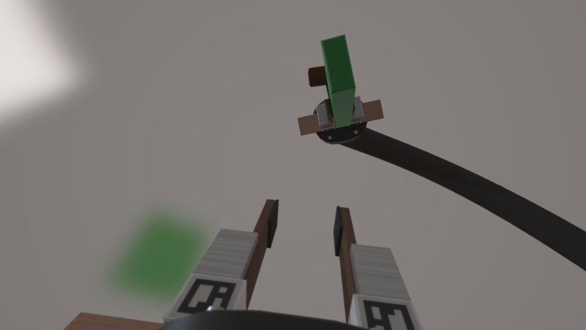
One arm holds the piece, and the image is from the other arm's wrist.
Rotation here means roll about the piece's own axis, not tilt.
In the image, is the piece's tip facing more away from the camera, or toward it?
toward
